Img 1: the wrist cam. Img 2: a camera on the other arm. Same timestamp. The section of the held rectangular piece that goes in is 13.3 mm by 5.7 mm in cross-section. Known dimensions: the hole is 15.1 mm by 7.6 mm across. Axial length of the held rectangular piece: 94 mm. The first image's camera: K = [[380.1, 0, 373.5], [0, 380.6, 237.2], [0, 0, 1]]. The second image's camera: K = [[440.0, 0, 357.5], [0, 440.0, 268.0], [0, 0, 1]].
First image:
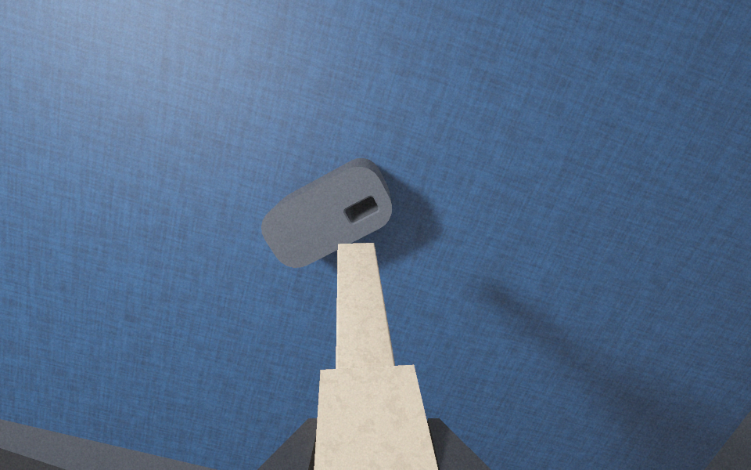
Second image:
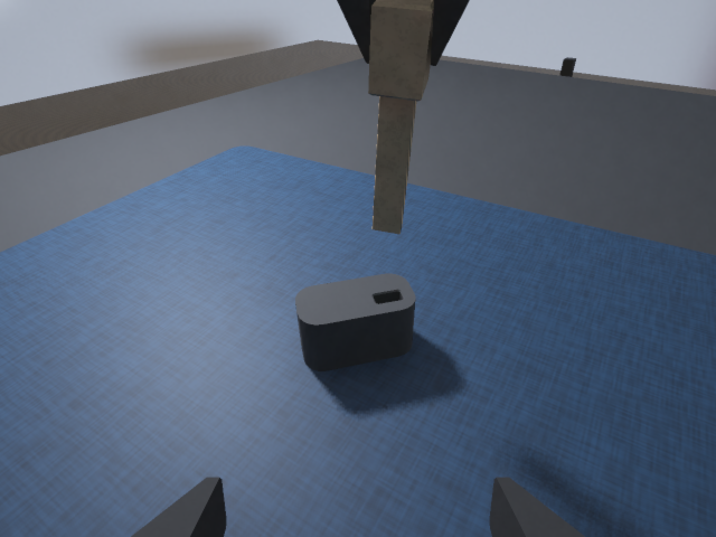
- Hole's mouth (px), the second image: (388, 296)
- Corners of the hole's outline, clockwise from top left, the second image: (372, 294), (399, 289), (404, 298), (376, 303)
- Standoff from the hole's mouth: 44.3 mm
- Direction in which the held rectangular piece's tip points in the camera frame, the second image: [-0.02, 0.71, 0.71]
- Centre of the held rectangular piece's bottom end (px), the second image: (387, 228)
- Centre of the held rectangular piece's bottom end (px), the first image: (356, 250)
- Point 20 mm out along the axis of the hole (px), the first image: (360, 221)
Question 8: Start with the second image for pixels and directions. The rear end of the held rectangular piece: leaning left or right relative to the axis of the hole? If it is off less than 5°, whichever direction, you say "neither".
neither
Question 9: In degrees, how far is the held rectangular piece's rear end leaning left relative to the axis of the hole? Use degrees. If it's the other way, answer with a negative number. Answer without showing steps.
-3
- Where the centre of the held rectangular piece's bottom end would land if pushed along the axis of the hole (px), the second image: (385, 300)
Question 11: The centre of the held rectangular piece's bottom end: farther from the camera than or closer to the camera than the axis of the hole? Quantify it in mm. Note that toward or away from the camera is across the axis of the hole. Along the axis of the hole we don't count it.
Closer, 3.7 mm
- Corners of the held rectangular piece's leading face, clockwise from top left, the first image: (337, 243), (374, 242), (374, 256), (338, 257)
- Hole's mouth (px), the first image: (361, 210)
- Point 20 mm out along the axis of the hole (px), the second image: (389, 266)
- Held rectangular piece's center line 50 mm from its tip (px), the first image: (363, 346)
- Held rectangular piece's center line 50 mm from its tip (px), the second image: (395, 128)
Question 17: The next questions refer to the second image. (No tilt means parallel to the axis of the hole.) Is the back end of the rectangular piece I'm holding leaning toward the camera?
Yes.
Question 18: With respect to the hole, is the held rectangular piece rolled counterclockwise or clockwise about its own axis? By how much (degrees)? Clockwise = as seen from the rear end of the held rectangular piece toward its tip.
Clockwise, 28°
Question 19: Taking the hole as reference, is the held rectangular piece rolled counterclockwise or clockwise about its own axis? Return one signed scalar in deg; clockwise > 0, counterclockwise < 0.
+28
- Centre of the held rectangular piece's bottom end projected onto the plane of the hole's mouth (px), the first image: (360, 218)
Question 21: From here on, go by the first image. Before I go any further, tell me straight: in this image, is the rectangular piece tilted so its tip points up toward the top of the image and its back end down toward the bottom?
Yes
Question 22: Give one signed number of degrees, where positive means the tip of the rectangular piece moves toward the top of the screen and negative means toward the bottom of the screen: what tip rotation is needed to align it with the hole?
-8
